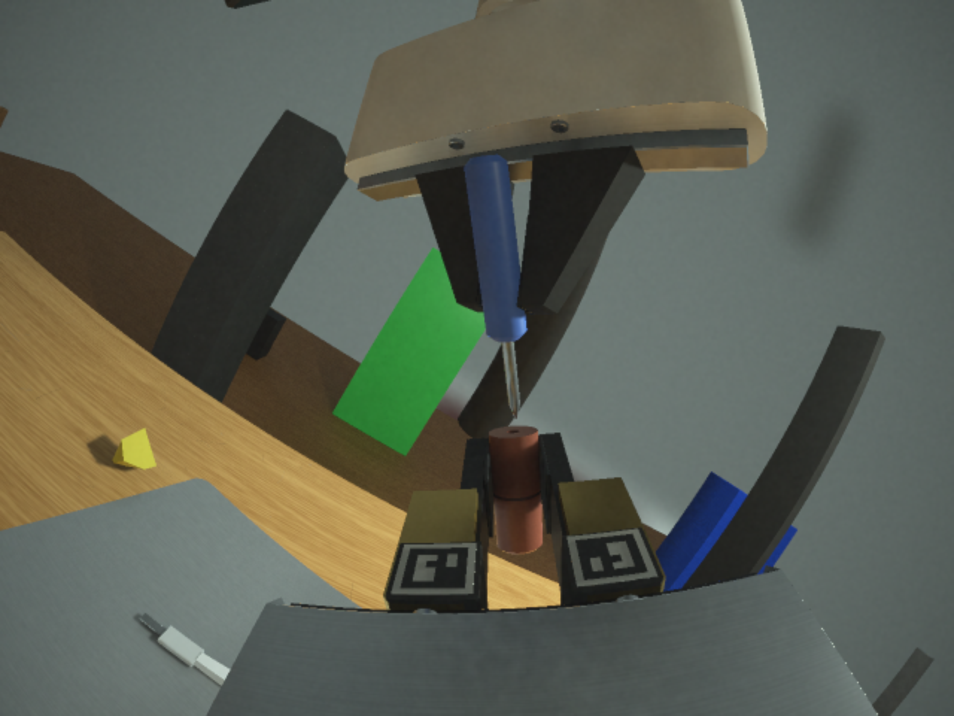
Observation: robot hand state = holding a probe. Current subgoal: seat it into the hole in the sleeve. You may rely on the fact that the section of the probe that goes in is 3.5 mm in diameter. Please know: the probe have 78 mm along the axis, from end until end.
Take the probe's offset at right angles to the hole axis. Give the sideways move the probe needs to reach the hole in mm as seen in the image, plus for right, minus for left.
-1 mm
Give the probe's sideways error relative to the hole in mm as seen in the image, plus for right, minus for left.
+1 mm
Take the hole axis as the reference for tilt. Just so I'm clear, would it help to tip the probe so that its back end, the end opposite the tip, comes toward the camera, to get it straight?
No
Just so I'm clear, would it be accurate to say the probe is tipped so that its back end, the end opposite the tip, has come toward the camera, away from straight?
Yes
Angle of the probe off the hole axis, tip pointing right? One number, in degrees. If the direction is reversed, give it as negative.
+2
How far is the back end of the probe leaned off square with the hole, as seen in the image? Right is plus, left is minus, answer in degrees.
-2°
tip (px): [516, 418]
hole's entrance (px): [513, 431]
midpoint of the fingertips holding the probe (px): [505, 310]
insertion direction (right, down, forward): [0.08, 0.99, 0.08]
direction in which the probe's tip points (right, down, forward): [0.13, 0.93, 0.35]
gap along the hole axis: 4 mm
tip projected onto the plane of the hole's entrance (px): [517, 432]
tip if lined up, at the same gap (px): [512, 417]
